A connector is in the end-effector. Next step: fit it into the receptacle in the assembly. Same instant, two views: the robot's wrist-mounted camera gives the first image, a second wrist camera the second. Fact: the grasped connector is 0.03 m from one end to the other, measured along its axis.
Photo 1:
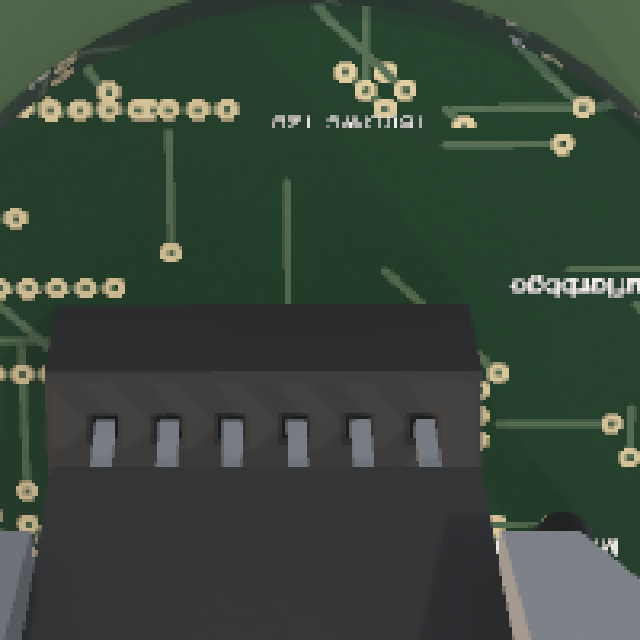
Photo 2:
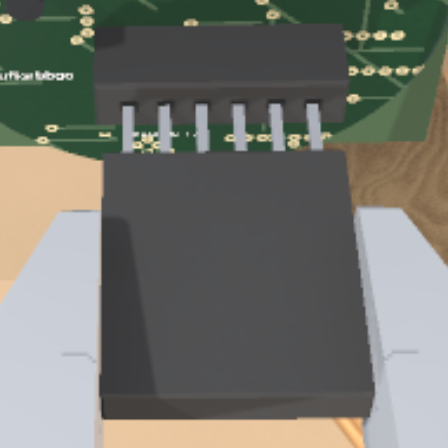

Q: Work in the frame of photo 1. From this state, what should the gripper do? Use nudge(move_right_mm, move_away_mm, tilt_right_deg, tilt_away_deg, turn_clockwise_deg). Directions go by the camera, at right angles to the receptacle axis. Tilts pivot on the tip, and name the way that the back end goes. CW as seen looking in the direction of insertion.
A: nudge(-0.1, 0.1, 0, 0, 0)
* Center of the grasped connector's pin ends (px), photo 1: (264, 428)
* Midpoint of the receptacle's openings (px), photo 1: (263, 428)
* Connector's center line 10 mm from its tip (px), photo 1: (266, 547)
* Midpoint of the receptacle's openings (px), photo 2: (220, 106)
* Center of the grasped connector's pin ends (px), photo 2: (219, 108)
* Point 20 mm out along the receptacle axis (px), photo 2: (230, 293)
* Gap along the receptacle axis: 0.2 mm
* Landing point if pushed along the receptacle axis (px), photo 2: (219, 106)
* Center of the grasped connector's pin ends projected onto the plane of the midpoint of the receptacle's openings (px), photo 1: (264, 427)
